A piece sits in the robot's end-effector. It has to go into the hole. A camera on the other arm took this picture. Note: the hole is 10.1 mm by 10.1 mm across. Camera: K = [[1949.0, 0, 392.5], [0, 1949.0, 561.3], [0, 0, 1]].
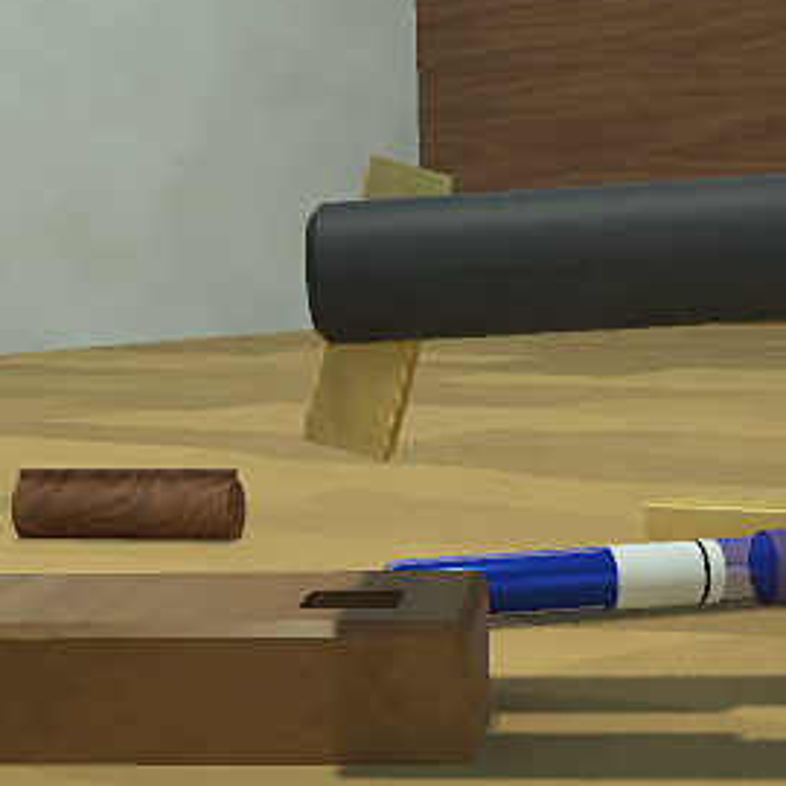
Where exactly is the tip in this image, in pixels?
(348, 446)

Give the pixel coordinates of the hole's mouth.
(352, 599)

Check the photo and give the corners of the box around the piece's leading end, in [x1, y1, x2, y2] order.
[298, 430, 395, 462]

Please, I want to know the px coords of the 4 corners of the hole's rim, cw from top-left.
(311, 590), (406, 590), (396, 608), (296, 609)

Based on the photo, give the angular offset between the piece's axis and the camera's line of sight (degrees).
83

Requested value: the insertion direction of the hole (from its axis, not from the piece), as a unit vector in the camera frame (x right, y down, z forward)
[0.03, 0.99, 0.17]

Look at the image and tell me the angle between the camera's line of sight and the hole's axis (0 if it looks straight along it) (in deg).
79

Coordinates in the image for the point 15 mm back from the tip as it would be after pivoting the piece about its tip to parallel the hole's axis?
(343, 295)

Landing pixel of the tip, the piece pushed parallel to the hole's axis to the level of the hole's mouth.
(352, 601)

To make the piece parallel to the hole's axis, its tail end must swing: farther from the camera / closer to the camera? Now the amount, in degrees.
2 deg farther

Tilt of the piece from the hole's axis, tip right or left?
left

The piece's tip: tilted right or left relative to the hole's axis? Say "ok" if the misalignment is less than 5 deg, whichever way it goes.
left
